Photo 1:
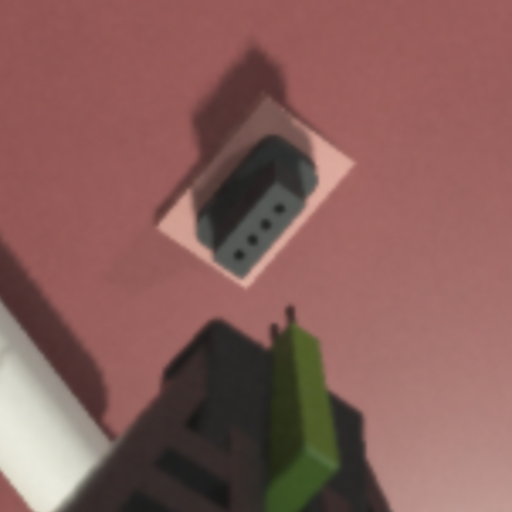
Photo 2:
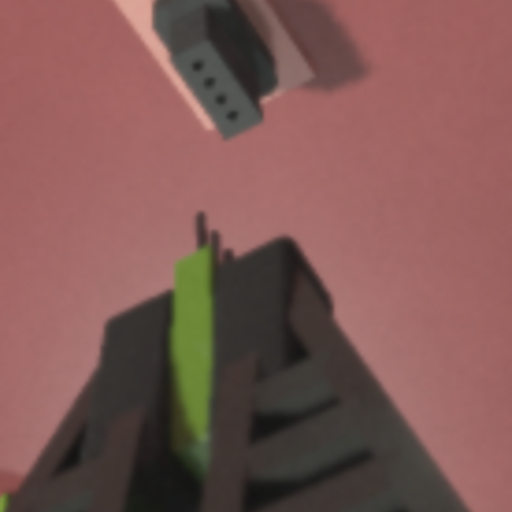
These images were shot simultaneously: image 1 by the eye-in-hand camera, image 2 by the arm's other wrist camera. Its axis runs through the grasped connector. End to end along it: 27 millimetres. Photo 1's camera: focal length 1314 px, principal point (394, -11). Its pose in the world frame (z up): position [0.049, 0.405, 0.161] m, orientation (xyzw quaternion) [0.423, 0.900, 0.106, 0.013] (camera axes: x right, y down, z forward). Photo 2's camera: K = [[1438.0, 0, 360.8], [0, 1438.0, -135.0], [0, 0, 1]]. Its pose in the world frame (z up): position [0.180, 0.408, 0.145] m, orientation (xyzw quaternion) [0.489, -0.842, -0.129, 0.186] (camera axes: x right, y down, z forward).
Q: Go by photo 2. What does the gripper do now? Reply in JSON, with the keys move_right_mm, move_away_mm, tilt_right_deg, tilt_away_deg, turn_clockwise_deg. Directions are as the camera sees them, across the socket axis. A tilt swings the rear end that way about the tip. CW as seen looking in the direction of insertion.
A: {"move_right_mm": 0.1, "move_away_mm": 0.1, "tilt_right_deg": 0, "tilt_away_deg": 0, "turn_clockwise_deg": 0}
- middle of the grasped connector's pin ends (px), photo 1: (266, 336)
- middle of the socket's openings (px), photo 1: (258, 232)
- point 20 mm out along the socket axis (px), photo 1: (265, 313)
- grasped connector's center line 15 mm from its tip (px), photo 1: (272, 419)
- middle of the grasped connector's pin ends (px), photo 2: (221, 243)
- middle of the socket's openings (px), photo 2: (216, 91)
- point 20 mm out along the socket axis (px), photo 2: (221, 212)
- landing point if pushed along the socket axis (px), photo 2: (216, 90)
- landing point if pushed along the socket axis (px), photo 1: (258, 232)
